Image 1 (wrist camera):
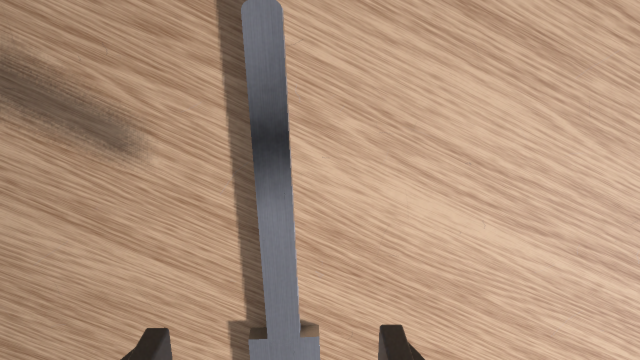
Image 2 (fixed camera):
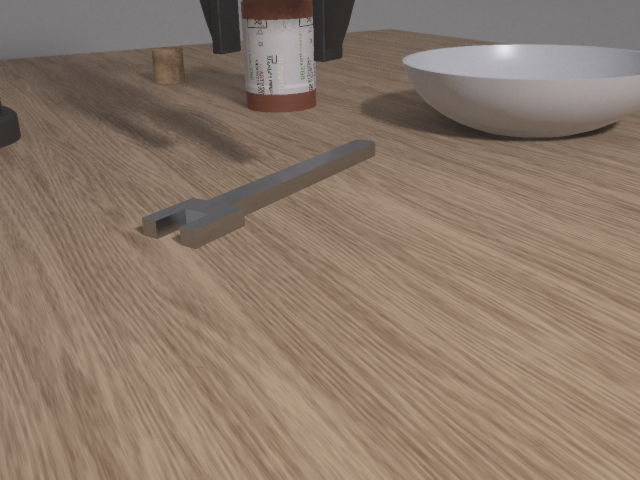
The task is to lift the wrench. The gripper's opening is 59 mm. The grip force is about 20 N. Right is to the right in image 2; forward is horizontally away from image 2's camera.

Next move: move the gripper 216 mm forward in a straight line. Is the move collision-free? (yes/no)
no
